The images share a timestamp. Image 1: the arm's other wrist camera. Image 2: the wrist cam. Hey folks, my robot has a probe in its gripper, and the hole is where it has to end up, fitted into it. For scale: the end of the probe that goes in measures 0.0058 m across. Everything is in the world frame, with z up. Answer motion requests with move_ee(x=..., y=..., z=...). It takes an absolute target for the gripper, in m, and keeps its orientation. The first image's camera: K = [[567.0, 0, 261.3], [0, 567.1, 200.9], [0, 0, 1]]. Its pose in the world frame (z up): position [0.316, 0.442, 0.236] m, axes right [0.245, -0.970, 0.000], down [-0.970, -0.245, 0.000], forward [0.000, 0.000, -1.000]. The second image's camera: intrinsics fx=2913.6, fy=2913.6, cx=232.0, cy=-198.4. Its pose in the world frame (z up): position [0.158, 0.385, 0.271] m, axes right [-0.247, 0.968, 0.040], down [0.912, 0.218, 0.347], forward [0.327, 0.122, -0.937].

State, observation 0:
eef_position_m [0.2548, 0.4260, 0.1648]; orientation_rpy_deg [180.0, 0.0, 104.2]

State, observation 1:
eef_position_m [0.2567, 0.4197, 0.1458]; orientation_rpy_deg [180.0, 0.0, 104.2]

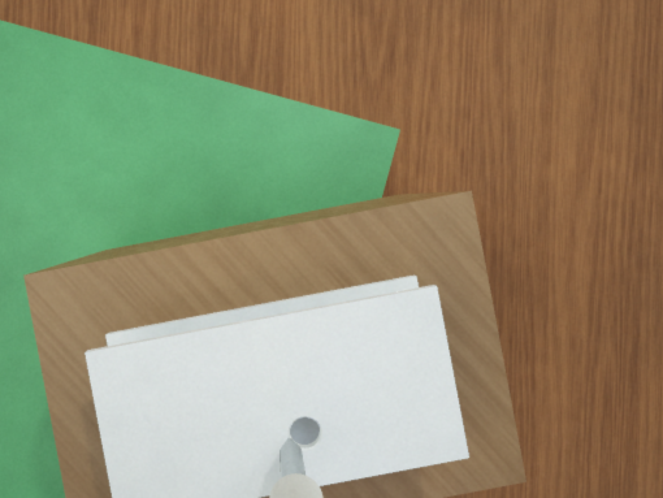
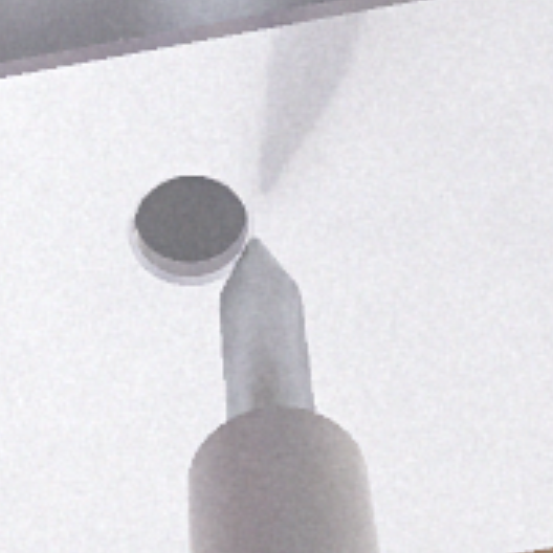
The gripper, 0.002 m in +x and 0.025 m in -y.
move_ee(x=0.2587, y=0.3947, z=0.1458)
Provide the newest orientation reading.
[180.0, 0.0, 104.2]
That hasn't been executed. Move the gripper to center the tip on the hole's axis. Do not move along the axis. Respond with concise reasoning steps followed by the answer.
Now at [0.2567, 0.4197, 0.1458]
Move by [0.0015, -0.0043, 0.0000]
x: 0.2567 + 0.0015 = 0.2582
y: 0.4197 - 0.0043 = 0.4154
z: 0.1458 + 0.0000 = 0.1458
=> move_ee(x=0.2582, y=0.4154, z=0.1458)
